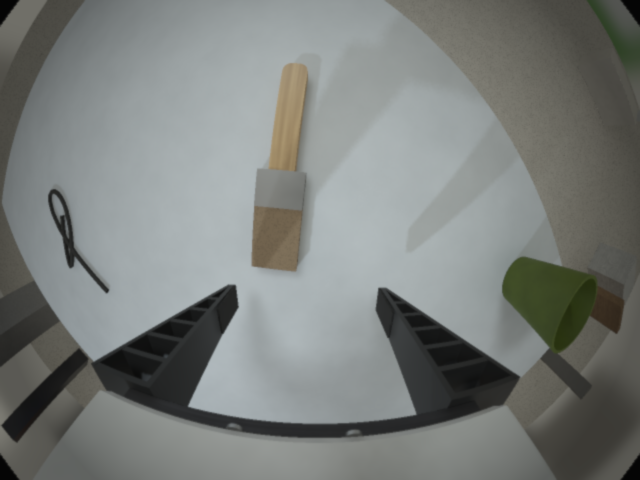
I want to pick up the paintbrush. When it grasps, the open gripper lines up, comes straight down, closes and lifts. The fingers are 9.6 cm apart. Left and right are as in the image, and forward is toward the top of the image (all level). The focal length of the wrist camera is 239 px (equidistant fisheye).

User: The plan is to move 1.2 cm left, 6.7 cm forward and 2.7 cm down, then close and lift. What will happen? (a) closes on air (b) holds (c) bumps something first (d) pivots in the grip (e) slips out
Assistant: b

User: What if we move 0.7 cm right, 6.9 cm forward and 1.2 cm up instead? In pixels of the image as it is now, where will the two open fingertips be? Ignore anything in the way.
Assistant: [232, 195] and [401, 198]
